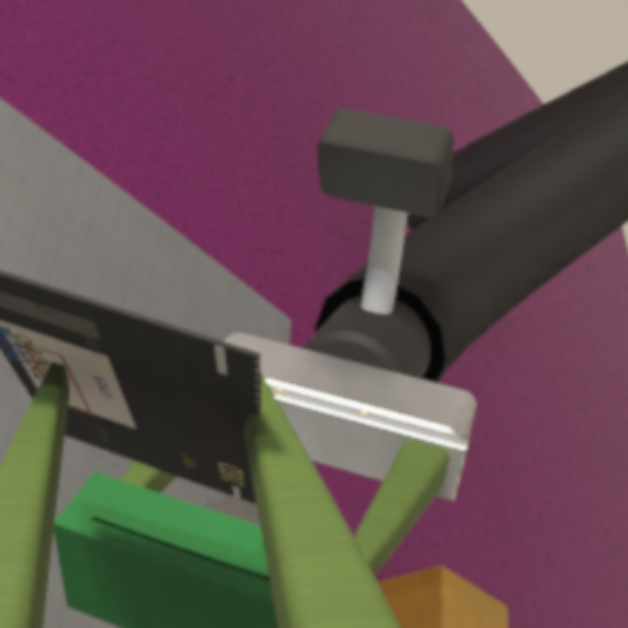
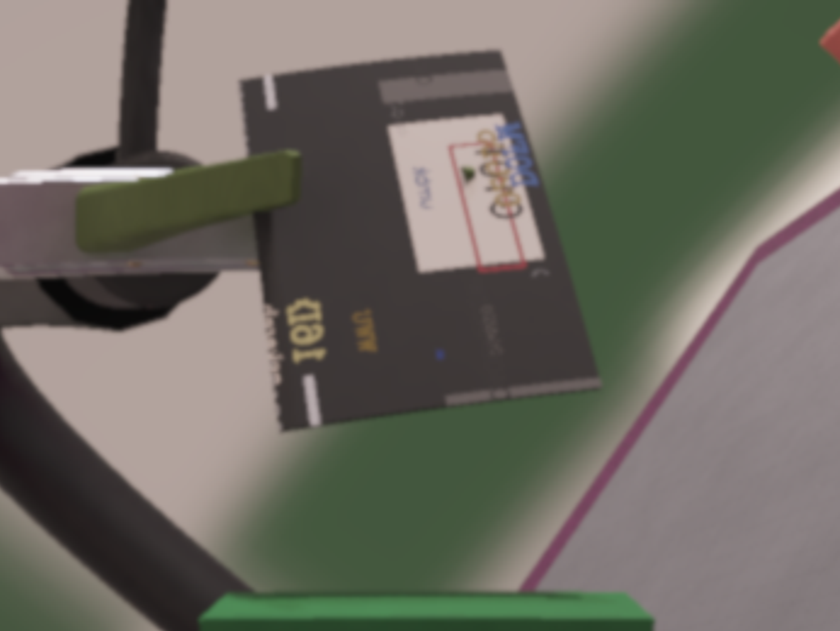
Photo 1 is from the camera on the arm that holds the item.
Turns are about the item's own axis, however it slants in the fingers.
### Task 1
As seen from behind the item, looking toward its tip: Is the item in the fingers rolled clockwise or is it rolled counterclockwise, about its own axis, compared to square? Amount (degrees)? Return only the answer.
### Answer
Clockwise, 24°
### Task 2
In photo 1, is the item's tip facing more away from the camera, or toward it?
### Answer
Away
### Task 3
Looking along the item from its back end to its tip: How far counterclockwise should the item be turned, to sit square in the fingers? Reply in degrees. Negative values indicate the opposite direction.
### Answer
24
